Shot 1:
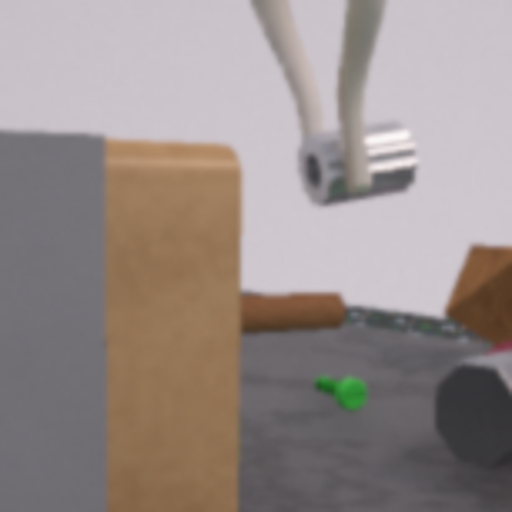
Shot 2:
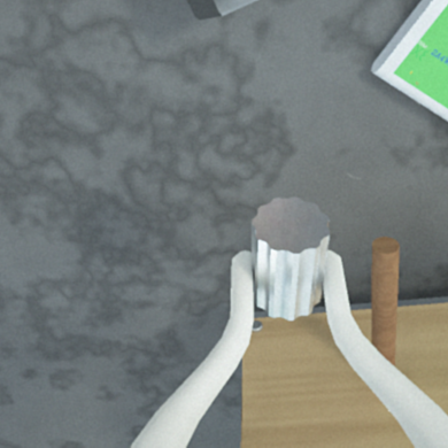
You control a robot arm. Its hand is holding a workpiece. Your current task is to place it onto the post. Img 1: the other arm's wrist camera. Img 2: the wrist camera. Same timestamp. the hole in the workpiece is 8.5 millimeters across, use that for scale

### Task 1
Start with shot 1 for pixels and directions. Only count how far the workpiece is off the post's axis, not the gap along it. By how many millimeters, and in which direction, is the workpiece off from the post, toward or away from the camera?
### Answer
29 mm away from the camera

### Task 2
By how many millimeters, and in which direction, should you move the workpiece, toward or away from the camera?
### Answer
29 mm toward the camera

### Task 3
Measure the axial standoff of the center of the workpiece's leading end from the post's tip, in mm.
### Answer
13 mm

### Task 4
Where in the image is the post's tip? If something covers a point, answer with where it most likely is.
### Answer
[335, 310]

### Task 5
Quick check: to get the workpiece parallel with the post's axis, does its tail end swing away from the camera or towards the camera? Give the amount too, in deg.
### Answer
Away, 6.8°

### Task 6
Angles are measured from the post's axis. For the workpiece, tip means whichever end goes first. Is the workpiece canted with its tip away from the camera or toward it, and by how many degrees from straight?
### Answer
Tip away from the camera, 6.8°

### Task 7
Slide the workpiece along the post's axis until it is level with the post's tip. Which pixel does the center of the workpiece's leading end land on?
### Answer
[267, 169]

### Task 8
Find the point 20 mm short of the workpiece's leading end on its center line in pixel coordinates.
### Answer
[386, 158]

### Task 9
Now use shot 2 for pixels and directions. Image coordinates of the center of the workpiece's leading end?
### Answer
[286, 290]

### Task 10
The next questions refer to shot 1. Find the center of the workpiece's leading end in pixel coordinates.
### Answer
[313, 170]

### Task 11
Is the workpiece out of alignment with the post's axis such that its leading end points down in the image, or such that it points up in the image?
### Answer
Down

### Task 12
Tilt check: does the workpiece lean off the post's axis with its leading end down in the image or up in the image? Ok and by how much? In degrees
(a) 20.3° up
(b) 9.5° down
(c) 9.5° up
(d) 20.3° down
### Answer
b

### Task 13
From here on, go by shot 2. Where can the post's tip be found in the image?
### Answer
[385, 245]

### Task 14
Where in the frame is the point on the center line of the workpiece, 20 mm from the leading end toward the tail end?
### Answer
[290, 234]

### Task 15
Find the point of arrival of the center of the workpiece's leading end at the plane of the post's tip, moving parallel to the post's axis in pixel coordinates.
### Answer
[289, 326]

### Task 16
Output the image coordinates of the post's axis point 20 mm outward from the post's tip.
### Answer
[386, 190]

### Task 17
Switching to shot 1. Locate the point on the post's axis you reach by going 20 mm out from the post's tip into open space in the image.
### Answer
[409, 307]
